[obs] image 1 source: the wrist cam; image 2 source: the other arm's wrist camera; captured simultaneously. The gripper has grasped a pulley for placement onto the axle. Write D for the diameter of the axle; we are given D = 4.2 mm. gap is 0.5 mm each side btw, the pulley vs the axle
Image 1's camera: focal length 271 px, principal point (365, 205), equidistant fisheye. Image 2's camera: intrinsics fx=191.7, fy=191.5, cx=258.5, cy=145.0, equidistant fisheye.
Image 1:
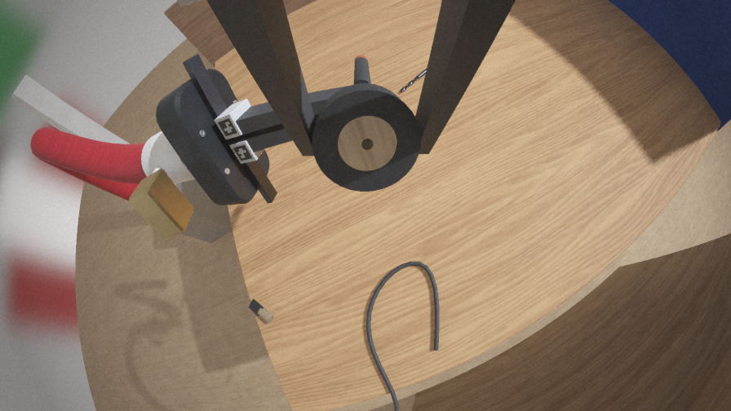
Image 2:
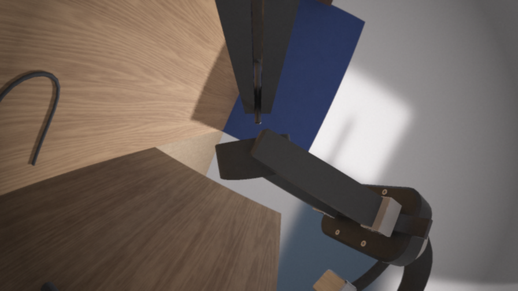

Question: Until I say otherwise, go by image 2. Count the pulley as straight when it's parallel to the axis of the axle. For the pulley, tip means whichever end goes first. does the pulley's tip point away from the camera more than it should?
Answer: no
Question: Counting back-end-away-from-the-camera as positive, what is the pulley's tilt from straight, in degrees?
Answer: 6 degrees
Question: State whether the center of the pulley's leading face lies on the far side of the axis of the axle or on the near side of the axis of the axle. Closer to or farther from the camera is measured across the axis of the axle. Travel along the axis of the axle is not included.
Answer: near side
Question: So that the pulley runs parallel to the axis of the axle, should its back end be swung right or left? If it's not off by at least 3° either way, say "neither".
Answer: left
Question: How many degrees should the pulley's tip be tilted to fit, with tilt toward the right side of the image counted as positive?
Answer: 9°
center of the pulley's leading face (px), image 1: (363, 129)
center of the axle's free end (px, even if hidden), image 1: (363, 114)
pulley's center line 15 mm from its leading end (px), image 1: (366, 140)
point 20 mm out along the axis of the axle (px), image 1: (364, 132)
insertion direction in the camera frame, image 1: [-0.02, -0.69, 0.72]
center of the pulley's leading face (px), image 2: (251, 139)
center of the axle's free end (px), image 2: (257, 123)
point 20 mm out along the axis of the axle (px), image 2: (257, 155)
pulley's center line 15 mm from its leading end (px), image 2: (255, 162)
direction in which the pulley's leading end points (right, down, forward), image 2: [-0.15, -0.99, -0.02]
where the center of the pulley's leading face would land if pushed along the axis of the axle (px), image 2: (251, 123)
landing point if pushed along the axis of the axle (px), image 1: (363, 121)
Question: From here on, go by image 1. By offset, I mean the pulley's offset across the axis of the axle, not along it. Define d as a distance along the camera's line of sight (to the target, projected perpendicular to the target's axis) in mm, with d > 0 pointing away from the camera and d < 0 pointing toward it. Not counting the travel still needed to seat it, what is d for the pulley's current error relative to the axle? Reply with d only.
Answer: 4
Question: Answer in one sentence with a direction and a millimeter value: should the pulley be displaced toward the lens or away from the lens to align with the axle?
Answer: It should be displaced 4 mm toward the lens.
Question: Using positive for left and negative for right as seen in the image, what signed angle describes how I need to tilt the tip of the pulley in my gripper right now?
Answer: -4°
